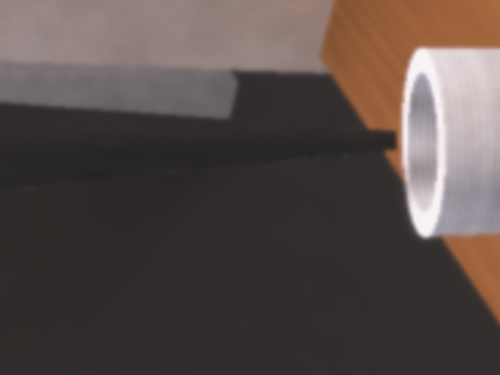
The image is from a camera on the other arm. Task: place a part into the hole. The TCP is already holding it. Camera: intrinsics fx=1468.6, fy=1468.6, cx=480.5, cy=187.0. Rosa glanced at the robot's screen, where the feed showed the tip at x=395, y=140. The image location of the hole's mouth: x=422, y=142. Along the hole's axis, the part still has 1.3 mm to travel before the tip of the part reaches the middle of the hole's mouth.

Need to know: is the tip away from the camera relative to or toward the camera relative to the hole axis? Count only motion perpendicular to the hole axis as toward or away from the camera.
Away
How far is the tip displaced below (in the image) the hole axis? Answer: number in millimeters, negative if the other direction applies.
0
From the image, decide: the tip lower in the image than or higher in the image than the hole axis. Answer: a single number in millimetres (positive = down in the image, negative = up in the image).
0
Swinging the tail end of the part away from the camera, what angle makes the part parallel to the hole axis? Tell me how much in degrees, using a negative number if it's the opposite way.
0
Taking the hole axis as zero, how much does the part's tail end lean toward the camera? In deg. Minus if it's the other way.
0
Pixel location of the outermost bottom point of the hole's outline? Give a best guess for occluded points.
x=423, y=213
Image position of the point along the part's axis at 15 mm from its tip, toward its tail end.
x=183, y=143
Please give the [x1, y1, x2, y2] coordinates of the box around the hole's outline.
[407, 71, 438, 213]
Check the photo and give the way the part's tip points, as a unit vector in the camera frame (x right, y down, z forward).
[0.97, -0.02, 0.26]
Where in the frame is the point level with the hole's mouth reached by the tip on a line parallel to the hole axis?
x=413, y=140
